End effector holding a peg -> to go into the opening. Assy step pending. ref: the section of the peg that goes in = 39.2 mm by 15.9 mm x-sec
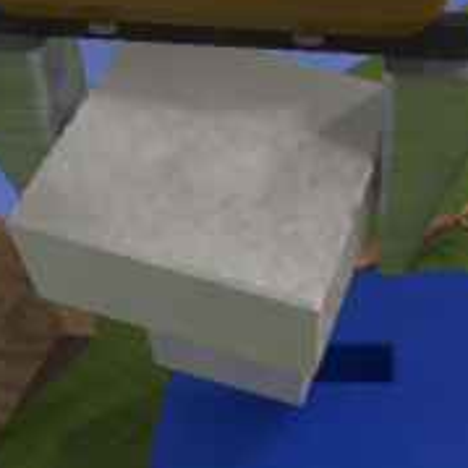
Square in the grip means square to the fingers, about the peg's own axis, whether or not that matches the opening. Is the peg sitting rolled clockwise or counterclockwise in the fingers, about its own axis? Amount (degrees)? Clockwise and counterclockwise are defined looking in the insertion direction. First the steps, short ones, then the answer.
Across its tip, its midline runs from [172, 342] to [306, 381]
Square in the fingers, that would run from [168, 354] to [309, 368]
So it's rolled about 12° clockwise
So: Clockwise, 12°

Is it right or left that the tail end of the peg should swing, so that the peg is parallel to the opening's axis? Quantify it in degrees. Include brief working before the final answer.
Tip at [239, 361]
50 mm back along its center line: [229, 247]
If it were straight, that would be at [223, 191]
The difference has a component of 5.6 px right
At about 4.65 px/mm, that's 5.6 / 4.65 = 1.2 mm
Its tail end leans asin(1.2 / 50) = 1° that way, so its tip points left
So: Left, 1°

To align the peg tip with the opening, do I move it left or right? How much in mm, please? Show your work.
Tip at [239, 361], opening at [320, 361]
Gap along the axis ≈ 7.9 mm
Pushed straight in, it lands at [241, 384]
Its miss has a component of 80.3 px left
Scale that way ≈ 3.7 px/mm
Offset = 80.3 / 3.7 = 21.7 mm
So: Right, 21.7 mm

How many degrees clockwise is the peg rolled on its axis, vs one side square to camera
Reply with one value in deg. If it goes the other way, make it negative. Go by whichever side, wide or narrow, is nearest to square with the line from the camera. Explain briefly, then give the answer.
Across its tip, its midline runs from [172, 342] to [306, 381]
Square to the camera, that would run from [167, 368] to [309, 355]
So it's rolled about 24° clockwise
So: 24

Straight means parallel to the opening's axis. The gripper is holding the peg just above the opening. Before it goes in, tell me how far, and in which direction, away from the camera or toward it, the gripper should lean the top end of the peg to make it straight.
21 degrees, away from the camera

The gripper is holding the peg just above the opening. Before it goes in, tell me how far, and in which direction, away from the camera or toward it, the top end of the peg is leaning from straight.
21 degrees, toward the camera

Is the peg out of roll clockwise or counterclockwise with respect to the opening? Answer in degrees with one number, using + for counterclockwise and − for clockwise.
-16

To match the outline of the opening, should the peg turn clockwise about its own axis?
No

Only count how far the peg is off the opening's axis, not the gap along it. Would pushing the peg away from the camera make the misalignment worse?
No

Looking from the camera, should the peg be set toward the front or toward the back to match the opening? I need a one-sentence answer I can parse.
It should be set toward the back.
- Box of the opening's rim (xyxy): [246, 342, 393, 381]
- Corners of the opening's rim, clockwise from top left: [251, 342], [391, 343], [393, 381], [246, 380]
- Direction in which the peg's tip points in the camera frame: [-0.12, 0.49, 0.87]
